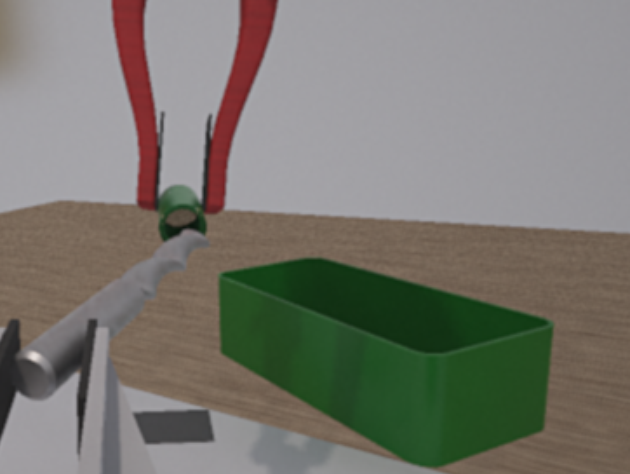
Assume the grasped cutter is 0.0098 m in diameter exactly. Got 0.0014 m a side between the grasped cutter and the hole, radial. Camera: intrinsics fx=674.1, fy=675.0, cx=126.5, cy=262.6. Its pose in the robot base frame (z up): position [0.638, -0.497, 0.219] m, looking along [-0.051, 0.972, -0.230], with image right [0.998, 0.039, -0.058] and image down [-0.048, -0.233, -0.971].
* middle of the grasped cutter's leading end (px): (196, 238)
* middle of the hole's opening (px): (182, 227)
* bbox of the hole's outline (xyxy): [164, 209, 201, 245]
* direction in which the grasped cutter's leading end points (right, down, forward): [0.39, -0.28, 0.88]
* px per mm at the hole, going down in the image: 2.8
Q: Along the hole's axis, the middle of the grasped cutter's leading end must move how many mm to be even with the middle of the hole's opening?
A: Unclear when looking along the axis: roughly 12 to 36 mm. A side view would settle it.
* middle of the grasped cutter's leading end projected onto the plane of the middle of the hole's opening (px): (191, 221)
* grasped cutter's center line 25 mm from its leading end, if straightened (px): (201, 261)
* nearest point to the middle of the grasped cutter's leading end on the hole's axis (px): (186, 245)
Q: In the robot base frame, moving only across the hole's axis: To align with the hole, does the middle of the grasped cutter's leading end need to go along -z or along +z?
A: -z
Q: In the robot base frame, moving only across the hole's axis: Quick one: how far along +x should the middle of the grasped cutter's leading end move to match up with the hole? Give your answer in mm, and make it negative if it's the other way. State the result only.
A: -3
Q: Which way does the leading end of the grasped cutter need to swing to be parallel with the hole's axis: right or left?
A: left
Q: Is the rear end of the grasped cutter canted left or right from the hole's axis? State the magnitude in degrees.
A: 20.6° left
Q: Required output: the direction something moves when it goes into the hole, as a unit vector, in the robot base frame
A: [0.00, 1.00, 0.06]
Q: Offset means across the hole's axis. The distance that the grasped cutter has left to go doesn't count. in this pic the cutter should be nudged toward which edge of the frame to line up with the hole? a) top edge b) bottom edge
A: b
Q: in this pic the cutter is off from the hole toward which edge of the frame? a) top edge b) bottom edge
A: a
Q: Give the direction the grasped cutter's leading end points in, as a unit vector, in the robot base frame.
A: [0.35, 0.93, 0.05]
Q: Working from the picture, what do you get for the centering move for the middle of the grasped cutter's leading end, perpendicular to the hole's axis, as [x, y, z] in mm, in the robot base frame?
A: [-3.2, 0.1, -2.0]
